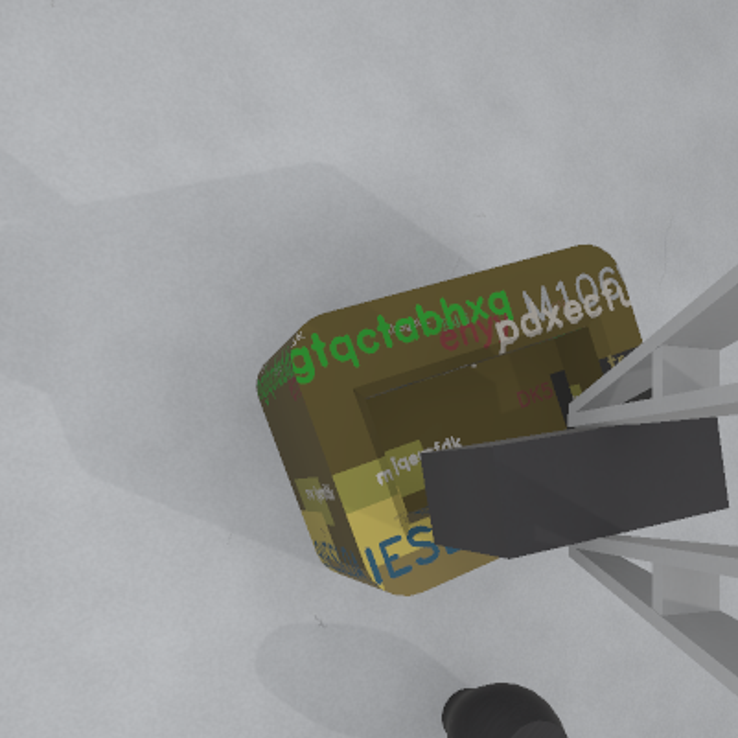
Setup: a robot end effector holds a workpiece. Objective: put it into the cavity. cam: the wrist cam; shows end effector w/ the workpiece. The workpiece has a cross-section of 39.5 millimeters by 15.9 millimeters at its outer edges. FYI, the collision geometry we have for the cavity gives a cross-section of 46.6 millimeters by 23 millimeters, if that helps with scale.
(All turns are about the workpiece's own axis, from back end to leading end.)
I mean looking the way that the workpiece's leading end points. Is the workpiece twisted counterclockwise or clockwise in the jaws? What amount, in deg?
counterclockwise, 10°
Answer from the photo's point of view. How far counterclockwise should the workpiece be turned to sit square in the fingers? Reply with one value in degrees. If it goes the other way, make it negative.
-10
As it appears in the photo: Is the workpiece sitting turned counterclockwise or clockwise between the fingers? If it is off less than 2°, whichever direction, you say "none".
counterclockwise
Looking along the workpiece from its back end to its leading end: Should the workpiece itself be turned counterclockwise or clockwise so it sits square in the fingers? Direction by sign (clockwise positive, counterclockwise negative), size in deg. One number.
10
